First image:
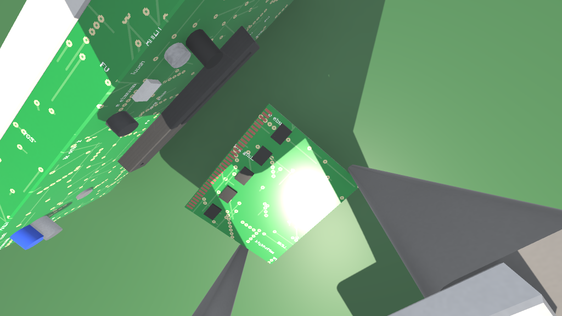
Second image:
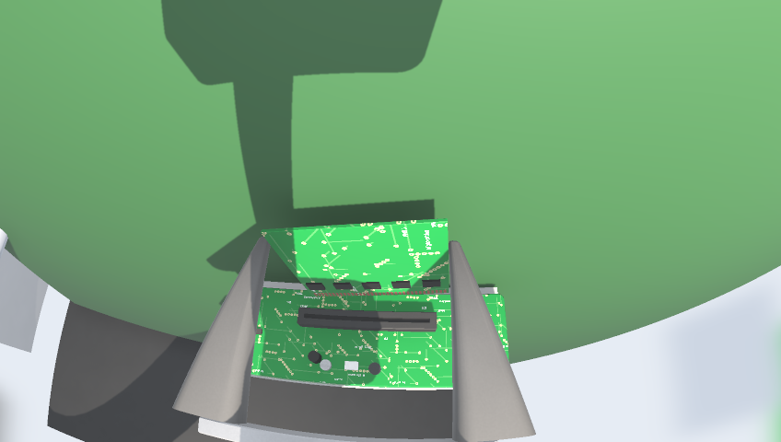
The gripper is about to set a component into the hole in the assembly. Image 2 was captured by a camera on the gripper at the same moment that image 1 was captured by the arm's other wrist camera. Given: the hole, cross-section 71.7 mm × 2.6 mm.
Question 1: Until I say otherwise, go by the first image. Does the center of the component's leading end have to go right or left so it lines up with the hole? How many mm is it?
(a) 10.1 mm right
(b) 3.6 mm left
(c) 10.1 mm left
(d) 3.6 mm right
d
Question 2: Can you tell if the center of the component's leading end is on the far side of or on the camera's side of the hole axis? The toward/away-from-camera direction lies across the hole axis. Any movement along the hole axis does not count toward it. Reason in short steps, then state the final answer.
The first image: leading end at (222, 159), hole at (190, 114)
The second image: leading end at (378, 294), hole at (366, 319)
Let g be the gap along the axis, d the offset away from the first image's camera, and s the offset to the right in the first image
s ≈ -3.6 mm
In the first image it looks 24.8 mm out along the axis: 0.97 g + 0.24 d = 24.8
In the second image it looks 9.7 mm across the axis (right is positive): 0.73 d - 0.69 s = 9.7
Solving: g = 23.1 mm, d = 9.9 mm
Final answer: far side
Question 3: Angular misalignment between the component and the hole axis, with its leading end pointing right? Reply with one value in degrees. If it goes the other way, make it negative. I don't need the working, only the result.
-10
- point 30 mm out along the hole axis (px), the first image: (239, 165)
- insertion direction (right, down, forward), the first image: [-0.65, -0.74, -0.17]
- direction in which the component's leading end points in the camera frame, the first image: [-0.76, -0.61, -0.21]
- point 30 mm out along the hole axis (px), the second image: (361, 303)
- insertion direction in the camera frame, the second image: [0.01, 0.51, 0.86]
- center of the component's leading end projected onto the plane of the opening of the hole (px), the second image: (380, 307)
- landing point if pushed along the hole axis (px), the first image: (188, 123)
